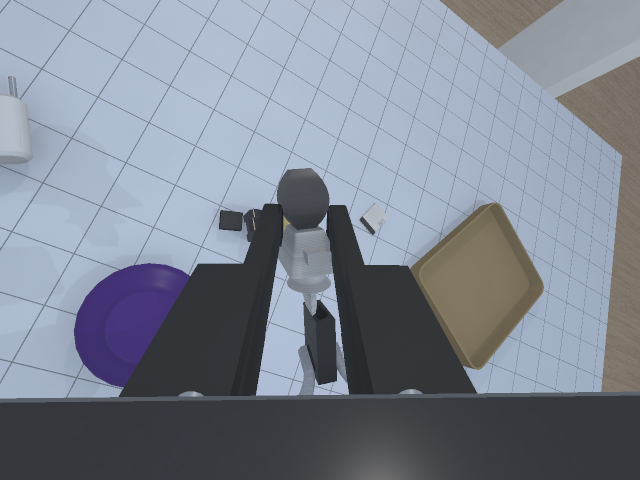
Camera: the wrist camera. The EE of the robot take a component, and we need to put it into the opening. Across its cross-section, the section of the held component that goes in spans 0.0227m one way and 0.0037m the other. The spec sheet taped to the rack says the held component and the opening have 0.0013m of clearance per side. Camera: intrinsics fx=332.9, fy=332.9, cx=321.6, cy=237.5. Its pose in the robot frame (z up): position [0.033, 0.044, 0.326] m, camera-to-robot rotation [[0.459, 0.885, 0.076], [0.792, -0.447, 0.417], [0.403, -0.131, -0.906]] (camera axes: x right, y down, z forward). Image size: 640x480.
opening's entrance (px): [318, 309]
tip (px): [310, 309]
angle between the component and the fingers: 103°
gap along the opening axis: 7.4 mm
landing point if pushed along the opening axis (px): [311, 322]
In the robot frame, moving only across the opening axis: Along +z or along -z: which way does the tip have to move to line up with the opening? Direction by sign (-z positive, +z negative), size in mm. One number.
+13.0
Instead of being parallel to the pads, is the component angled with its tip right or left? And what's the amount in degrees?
6° right
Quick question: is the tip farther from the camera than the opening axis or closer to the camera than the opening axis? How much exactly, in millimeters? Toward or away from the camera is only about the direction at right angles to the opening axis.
16.6 mm closer
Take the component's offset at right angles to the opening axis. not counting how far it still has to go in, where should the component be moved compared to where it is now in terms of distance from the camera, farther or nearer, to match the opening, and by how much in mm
farther, 16.6 mm
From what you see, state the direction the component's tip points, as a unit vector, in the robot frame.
[0.91, -0.29, -0.29]
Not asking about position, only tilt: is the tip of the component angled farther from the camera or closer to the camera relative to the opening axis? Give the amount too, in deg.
1° farther
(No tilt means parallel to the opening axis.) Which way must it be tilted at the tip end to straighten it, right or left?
left
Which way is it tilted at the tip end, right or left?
right
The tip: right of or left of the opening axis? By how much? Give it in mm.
4.2 mm left
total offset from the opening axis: 17.1 mm
